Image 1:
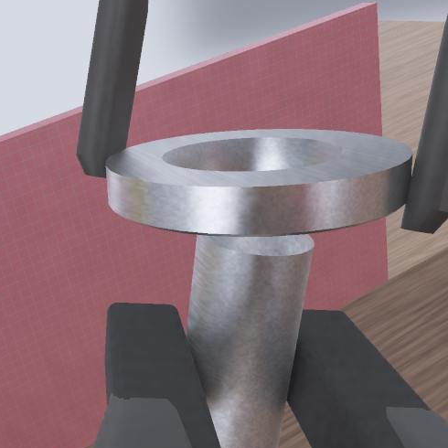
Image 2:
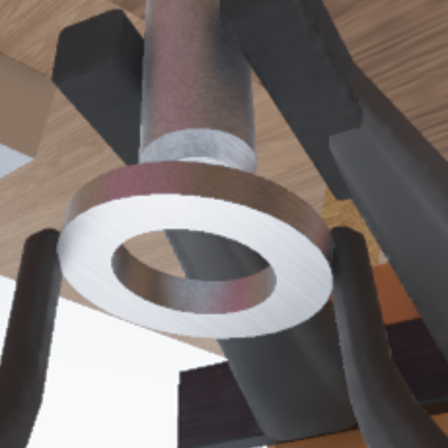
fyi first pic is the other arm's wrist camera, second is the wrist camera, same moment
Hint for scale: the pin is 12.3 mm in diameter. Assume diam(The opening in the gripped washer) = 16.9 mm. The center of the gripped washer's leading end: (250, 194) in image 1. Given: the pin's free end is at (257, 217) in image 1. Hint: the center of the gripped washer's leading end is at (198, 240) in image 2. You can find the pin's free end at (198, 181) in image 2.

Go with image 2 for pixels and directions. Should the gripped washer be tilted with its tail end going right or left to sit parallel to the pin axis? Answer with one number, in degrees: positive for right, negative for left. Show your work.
Leading end at (198, 240)
10 mm back along its center line: (185, 326)
If it were straight, that would be at (199, 326)
The difference has a component of 13.6 px left
At about 10.27 px/mm, that's 13.6 / 10.27 = 1.3 mm
Its tail end leans asin(1.3 / 10) = 7° that way, so its leading end points right
Answer: 7

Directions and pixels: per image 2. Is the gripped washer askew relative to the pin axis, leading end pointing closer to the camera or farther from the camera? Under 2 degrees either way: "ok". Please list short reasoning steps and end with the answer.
Leading end at (198, 240)
10 mm back along its center line: (185, 326)
If it were straight, that would be at (199, 326)
The difference has a component of 0.9 px farther from the camera
At about 4.86 px/mm, that's 0.9 / 4.86 = 0.2 mm
Its tail end leans asin(0.2 / 10) = 1° that way, so its leading end points closer to the camera
Answer: ok

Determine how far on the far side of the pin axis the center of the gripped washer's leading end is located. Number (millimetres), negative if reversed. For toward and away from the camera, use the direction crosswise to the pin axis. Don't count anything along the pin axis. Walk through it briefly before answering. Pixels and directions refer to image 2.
Image 2: leading end at (198, 240), pin at (198, 181)
Image 1: leading end at (250, 194), pin at (257, 217)
Let g be the gap along the axis, d the offset away from image 2's camera, and s the offset to the right in image 2
s ≈ 0.0 mm
In image 2 it looks 6.1 mm out along the axis: 0.8 g + 0.6 d = 6.1
In image 1 it looks 2.2 mm out along the axis: 0.96 g - 0.28 d - 0.05 s = 2.2
Solving: g = 3.8 mm, d = 5.1 mm
Answer: 5.1
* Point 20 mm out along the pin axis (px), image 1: (285, 20)
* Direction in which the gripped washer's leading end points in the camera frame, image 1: [0.08, 0.95, 0.30]
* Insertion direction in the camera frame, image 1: [-0.04, 0.94, 0.34]
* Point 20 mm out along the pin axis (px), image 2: (200, 362)
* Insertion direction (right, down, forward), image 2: [-0.02, -0.78, 0.63]
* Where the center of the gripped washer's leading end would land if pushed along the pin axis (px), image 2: (198, 210)
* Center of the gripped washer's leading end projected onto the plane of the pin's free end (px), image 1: (245, 230)
